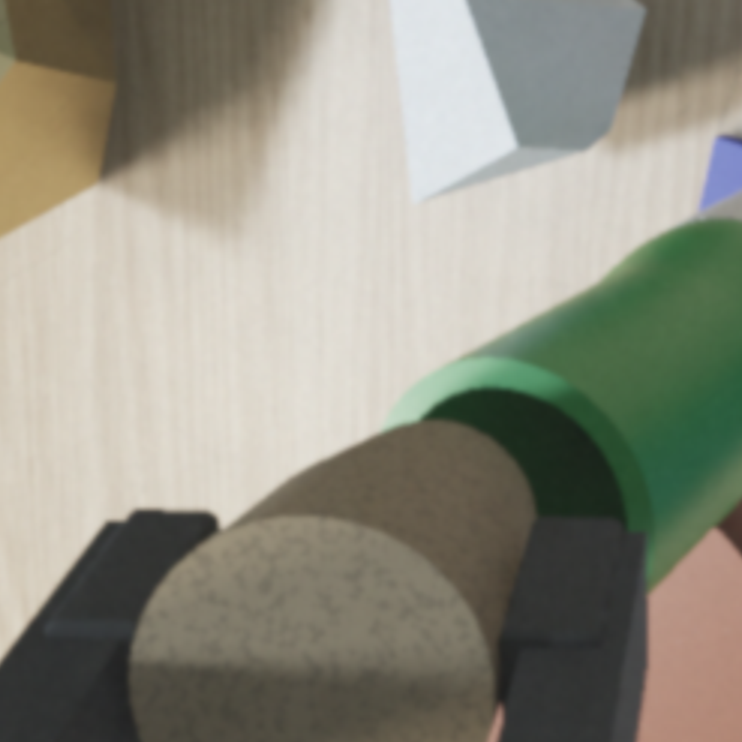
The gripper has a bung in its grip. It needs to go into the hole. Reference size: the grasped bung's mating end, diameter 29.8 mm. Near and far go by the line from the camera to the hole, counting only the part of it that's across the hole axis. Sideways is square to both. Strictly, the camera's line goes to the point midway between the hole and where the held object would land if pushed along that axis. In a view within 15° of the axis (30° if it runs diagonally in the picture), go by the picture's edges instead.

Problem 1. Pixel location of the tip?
(432, 519)

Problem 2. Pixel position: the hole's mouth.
(508, 511)

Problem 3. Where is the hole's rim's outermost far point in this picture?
(423, 572)

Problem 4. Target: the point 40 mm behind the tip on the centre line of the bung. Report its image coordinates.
(328, 667)

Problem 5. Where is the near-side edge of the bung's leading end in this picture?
(510, 457)

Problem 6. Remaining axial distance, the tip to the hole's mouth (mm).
5 mm

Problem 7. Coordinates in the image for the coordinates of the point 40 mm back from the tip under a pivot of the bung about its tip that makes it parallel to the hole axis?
(199, 685)

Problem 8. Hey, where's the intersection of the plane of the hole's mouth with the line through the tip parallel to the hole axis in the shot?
(455, 503)

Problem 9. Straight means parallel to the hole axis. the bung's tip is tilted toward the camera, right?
no

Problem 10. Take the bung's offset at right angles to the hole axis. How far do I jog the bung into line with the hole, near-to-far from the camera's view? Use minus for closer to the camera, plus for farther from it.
-5 mm

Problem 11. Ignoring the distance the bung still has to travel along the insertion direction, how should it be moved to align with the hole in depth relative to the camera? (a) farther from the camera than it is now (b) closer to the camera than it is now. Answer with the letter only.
b
